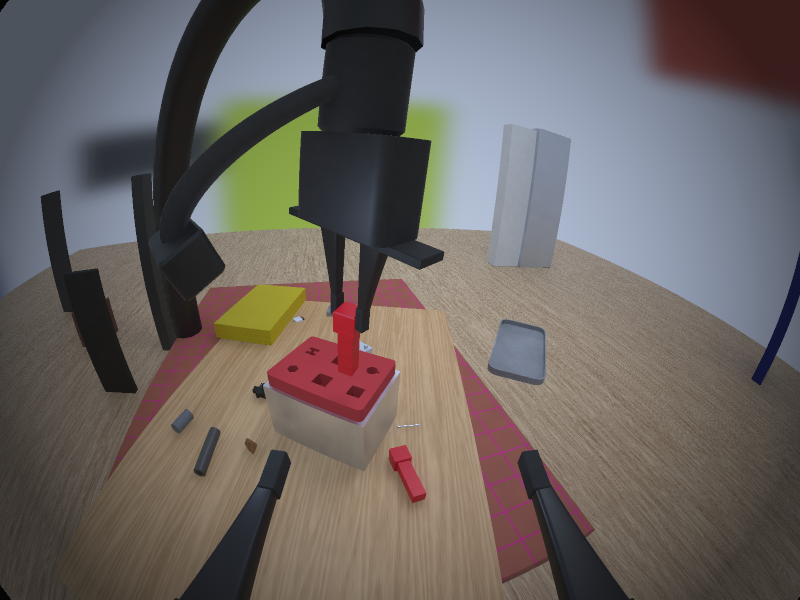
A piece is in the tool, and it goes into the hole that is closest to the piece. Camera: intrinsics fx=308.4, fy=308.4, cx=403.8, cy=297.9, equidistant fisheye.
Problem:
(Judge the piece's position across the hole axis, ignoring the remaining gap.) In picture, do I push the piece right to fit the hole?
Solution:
Yes

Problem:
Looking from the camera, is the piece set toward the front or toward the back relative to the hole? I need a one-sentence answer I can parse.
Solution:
It is set toward the front.

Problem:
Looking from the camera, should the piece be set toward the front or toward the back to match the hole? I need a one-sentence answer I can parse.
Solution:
It should be set toward the back.

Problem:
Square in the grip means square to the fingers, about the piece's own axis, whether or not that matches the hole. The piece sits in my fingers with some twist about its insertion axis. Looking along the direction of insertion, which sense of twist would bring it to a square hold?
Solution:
Clockwise

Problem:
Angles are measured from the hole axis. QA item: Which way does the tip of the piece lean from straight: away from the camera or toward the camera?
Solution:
The tip leans 7° away from the camera.

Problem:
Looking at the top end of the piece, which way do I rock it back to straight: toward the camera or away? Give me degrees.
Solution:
Away from the camera, 7°

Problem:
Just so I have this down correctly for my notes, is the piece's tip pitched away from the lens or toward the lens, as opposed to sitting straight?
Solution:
Away

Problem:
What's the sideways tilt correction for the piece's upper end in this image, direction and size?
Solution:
Left, 2°
